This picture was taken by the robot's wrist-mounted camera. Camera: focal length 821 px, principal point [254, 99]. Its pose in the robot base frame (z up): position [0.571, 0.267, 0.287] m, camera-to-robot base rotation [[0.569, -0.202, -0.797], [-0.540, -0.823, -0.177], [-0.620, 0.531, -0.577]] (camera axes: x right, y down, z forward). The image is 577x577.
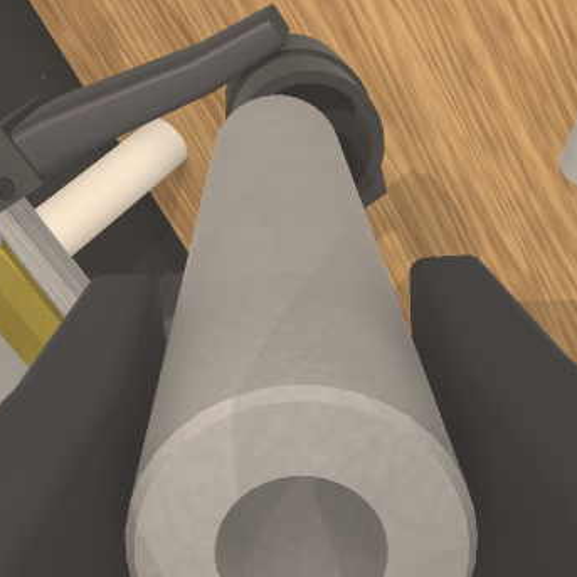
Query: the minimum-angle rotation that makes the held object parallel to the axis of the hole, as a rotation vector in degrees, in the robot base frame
[1, 2, -1]
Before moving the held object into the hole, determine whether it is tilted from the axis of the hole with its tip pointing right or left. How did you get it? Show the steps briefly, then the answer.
Tip at [276, 157]
50 mm back along its center line: [282, 247]
If it were straight, that would be at [297, 246]
The difference has a component of 14.8 px left
At about 6.83 px/mm, that's 14.8 / 6.83 = 2.2 mm
Its tail end leans asin(2.2 / 50) = 3° that way, so its tip points right
Final answer: Right
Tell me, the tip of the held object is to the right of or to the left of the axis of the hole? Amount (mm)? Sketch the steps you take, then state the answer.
Tip at [276, 157], hole at [308, 145]
Gap along the axis ≈ 1.4 mm
Pushed straight in, it lands at [276, 156]
Its miss has a component of 33.8 px left
Scale that way ≈ 4.82 px/mm
Offset = 33.8 / 4.82 = 7.0 mm
Final answer: 7.0 mm left
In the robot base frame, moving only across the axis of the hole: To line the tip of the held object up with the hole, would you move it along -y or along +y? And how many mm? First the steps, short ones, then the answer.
Move right ≈ 7.0 mm, along [0.62, -0.26, -0.74]
Move to the far side ≈ 0.0 mm, along [-0.17, -0.96, 0.20]
y: 7.0 × -0.26 + 0.0 × -0.96 = -1.8 mm
Final answer: 1.8 mm -y
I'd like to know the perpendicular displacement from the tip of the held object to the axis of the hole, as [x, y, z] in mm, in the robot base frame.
[4.4, -1.8, -5.2]
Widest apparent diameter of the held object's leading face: 127 px
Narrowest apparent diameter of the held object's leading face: 122 px
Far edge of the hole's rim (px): [326, 204]
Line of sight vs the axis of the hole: 15°
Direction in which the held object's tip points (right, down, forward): [0.01, -0.19, 0.98]
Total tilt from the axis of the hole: 3°
